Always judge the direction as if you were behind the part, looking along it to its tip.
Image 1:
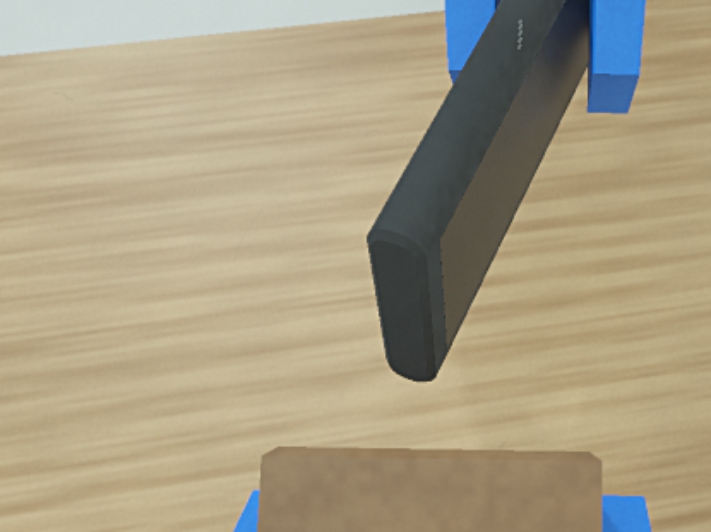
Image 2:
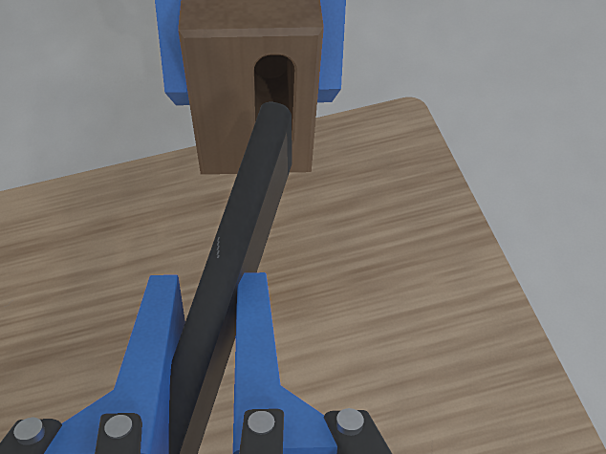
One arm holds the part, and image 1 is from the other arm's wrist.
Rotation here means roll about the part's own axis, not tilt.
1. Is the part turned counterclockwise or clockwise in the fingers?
Counterclockwise
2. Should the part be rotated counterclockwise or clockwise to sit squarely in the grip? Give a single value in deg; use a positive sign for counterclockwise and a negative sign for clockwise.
-2.9
